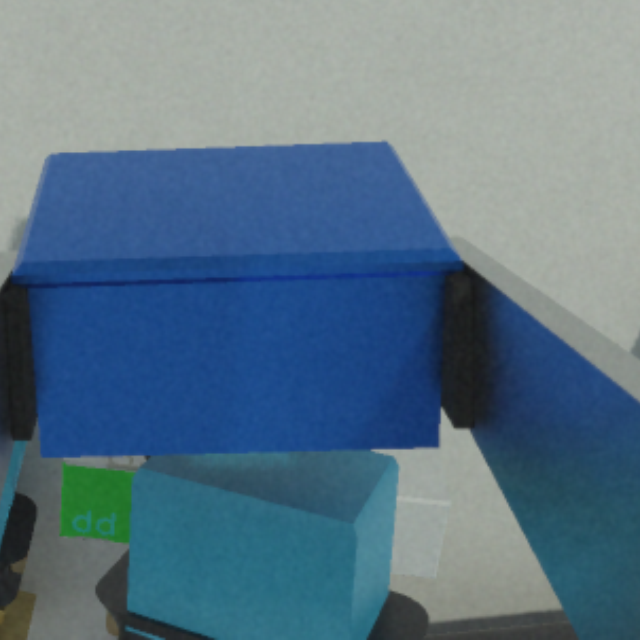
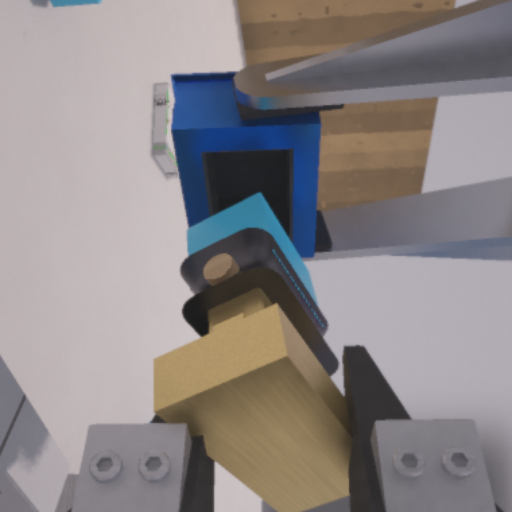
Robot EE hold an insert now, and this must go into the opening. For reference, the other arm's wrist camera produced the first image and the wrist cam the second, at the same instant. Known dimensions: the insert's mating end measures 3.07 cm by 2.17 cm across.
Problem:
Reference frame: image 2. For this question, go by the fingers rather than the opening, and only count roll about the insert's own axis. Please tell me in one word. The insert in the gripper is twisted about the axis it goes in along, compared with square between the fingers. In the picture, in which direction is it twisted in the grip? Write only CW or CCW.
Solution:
CCW
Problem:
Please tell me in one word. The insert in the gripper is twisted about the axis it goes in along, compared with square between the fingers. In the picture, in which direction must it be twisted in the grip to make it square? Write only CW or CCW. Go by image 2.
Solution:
CW
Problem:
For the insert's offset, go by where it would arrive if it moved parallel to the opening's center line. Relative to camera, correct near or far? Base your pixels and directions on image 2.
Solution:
Near
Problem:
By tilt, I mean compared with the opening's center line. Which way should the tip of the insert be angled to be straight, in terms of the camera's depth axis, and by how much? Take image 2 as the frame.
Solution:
Toward the camera, 5°
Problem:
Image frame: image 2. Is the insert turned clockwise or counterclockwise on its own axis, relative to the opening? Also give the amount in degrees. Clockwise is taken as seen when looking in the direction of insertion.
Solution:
counterclockwise, 25°
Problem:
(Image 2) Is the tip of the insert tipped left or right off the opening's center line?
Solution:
left
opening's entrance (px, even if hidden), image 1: (229, 374)
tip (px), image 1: (268, 461)
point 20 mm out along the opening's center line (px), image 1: (232, 504)
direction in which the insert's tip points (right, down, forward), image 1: [0.03, -0.98, -0.19]
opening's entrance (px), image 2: (250, 200)
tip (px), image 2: (250, 248)
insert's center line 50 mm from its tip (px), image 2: (275, 394)
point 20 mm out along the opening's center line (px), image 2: (251, 250)
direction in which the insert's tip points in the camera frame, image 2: [-0.13, -0.73, 0.66]
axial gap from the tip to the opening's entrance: 13.8 mm
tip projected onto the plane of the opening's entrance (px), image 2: (249, 214)
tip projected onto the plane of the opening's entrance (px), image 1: (267, 371)
